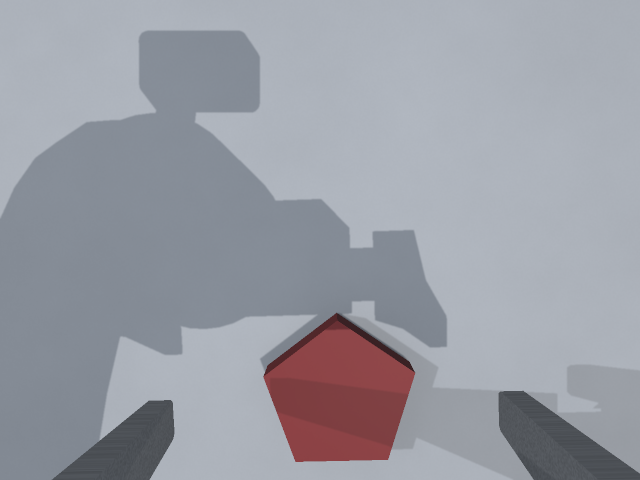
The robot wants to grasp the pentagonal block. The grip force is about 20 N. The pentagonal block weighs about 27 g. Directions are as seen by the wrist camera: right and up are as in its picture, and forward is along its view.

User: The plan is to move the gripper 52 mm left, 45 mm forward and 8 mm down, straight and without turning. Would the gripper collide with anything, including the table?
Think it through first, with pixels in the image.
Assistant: Path of the gripper's tip: [335, 413] to [205, 390]
Height above the table: 48 mm to 5 mm
After 56 mm, a finger hits the pentagonal block at [353, 378].
Answer: Yes.
